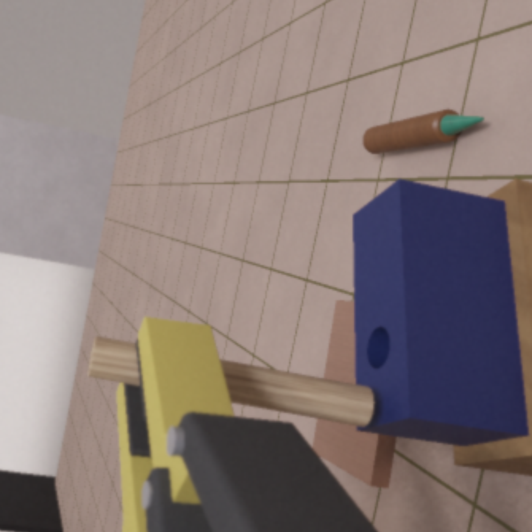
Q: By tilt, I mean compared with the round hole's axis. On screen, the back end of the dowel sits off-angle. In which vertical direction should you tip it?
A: Down

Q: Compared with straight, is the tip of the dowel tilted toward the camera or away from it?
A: The tip is tilted 5° toward the camera.

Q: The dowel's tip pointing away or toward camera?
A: toward

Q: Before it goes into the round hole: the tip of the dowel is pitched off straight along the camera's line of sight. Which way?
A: Toward the lens

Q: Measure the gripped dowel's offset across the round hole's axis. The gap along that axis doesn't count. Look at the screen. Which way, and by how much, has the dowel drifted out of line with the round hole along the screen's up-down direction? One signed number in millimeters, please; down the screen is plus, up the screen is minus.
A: +13.8 mm

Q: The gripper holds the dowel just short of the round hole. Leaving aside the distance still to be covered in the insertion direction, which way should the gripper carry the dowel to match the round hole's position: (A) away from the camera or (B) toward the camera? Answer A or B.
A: A
